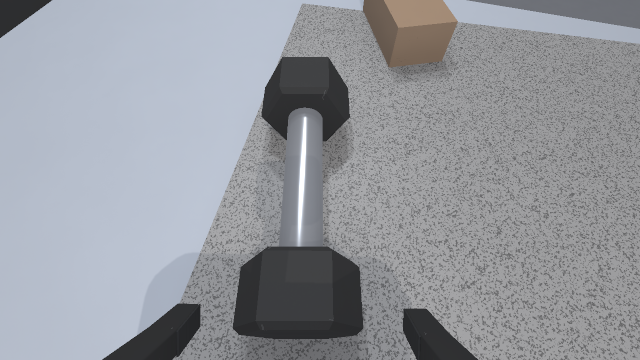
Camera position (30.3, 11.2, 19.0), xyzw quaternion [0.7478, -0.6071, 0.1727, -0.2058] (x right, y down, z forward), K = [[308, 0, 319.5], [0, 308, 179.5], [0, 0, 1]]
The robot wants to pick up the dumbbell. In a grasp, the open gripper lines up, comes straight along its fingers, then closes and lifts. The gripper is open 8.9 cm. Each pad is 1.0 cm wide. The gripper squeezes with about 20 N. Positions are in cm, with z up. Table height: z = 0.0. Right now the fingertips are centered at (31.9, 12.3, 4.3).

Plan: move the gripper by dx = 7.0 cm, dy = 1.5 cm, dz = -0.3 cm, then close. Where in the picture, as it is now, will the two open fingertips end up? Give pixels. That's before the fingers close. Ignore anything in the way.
(227, 180) and (383, 183)

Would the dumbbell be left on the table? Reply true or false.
true

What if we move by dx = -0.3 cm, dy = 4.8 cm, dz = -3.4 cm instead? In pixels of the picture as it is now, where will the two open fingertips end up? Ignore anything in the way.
(135, 309) and (299, 313)

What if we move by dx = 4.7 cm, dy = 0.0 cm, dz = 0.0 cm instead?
(236, 219) and (409, 222)

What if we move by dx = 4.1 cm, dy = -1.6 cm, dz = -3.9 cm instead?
(273, 258) and (419, 261)

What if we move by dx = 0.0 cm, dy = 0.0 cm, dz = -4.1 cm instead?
(224, 325) and (385, 329)
